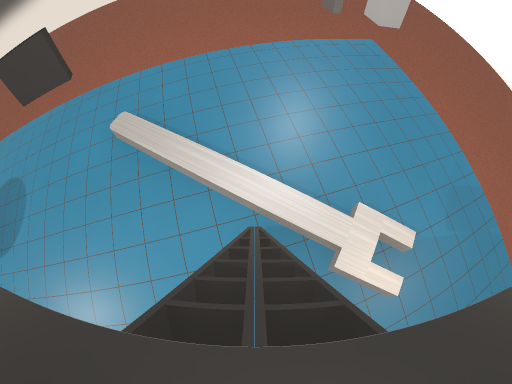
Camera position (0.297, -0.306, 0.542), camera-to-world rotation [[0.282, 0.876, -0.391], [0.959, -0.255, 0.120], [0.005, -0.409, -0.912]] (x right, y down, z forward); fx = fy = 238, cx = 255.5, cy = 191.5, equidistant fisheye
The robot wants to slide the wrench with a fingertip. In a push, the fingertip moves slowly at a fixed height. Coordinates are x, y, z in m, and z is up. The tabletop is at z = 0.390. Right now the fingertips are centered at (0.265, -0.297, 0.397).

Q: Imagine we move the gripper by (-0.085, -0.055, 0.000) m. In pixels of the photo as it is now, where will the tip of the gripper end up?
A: (155, 153)

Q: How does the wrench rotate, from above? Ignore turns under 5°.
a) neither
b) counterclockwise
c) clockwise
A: a
